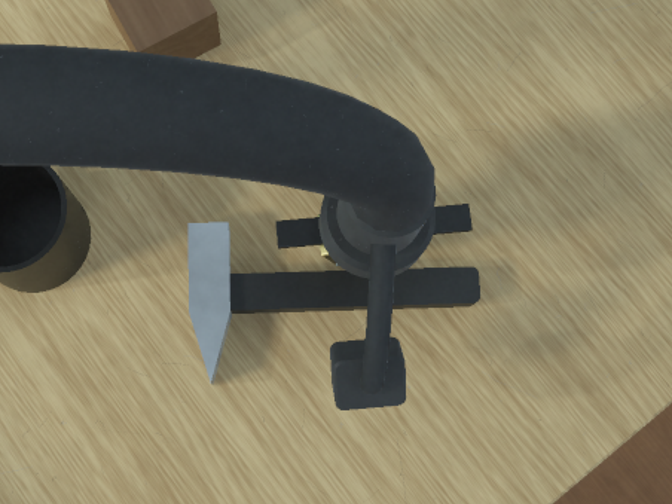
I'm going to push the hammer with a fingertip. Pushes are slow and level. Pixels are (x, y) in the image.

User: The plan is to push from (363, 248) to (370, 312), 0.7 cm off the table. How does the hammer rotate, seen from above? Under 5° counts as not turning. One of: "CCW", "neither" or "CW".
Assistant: CW
